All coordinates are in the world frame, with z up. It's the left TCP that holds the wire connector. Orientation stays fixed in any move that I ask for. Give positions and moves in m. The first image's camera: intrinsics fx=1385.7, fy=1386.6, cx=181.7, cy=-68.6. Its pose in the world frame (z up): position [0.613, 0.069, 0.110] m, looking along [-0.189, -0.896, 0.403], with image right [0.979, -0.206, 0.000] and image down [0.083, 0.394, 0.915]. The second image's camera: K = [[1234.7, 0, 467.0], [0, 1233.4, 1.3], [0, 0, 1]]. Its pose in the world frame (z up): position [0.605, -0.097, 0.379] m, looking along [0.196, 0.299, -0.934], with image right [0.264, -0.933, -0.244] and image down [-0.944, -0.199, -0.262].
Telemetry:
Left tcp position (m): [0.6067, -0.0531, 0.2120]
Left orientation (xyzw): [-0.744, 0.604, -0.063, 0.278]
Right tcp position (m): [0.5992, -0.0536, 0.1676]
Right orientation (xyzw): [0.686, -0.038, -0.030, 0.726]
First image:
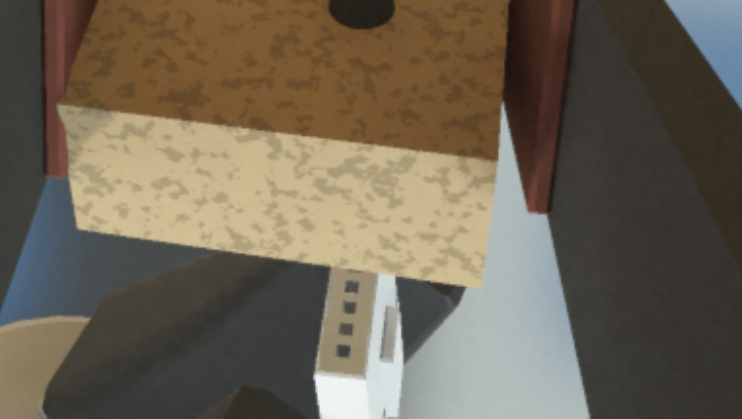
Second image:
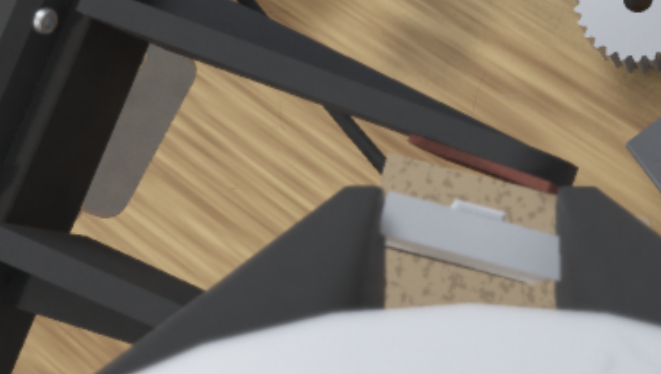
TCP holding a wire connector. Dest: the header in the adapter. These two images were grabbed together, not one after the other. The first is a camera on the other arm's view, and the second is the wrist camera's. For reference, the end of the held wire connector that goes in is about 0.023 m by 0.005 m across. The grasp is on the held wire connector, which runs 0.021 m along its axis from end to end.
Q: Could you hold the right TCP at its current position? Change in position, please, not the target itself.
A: [0.0000, 0.0000, 0.0000]
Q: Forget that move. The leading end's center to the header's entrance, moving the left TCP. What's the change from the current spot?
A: [-0.0001, 0.0055, -0.0207]
